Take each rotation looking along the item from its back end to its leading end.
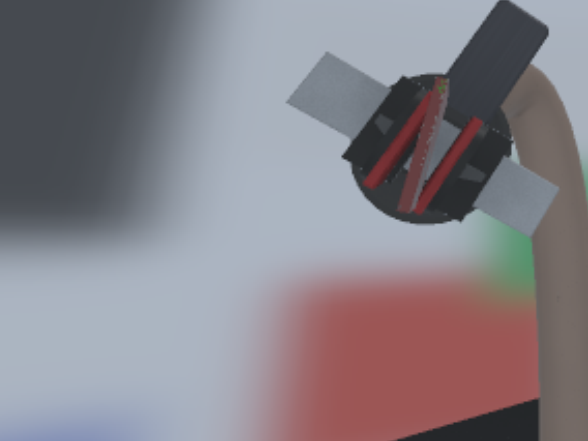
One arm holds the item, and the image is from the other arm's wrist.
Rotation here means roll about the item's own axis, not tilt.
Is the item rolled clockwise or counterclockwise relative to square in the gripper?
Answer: Clockwise
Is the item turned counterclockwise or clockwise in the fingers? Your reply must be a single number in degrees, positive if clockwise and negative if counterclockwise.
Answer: +19
